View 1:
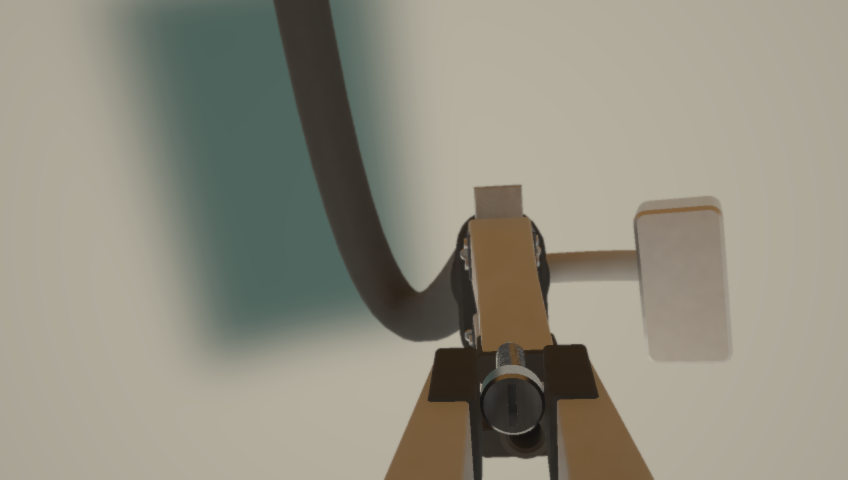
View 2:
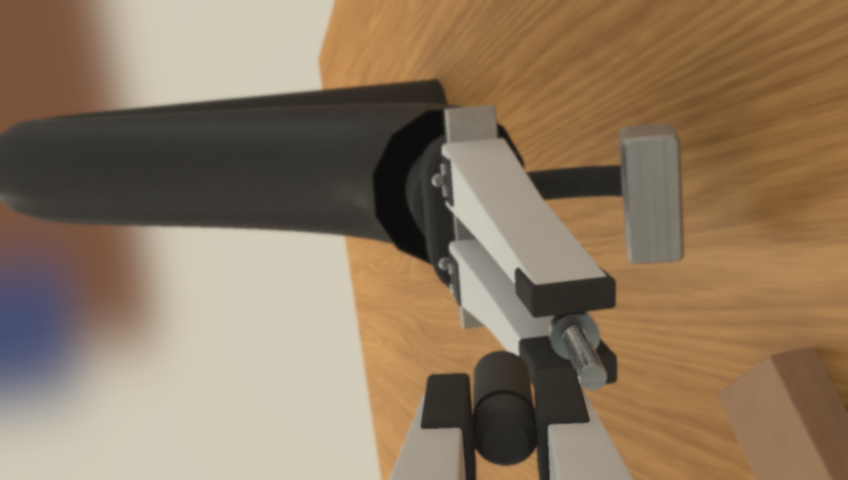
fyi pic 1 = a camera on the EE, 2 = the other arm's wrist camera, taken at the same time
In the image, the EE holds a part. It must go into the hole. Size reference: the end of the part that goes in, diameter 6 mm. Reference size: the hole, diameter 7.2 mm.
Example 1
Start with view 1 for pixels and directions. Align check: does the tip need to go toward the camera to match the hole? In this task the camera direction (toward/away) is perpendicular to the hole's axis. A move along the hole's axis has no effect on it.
no
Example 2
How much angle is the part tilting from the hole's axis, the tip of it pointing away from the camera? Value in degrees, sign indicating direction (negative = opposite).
-2
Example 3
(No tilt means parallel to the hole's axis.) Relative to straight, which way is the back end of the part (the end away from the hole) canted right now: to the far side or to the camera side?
Far side
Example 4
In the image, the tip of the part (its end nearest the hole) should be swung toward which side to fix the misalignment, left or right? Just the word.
left
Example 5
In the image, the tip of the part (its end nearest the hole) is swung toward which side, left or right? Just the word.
right
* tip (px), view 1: (510, 355)
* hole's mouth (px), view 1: (525, 434)
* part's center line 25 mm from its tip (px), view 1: (512, 403)
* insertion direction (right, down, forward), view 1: [0.07, -0.13, 0.99]
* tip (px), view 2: (592, 378)
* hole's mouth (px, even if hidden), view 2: (501, 376)
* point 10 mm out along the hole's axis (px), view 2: (500, 354)
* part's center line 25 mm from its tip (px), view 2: (572, 331)
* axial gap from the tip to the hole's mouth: 2.4 mm
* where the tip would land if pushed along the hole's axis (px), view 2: (594, 383)
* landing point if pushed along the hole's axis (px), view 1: (509, 351)
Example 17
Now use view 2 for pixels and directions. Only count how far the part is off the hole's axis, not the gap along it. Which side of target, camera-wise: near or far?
Far.
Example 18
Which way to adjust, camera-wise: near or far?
Near.
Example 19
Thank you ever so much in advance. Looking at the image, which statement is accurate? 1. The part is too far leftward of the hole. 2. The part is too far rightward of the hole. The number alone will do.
2
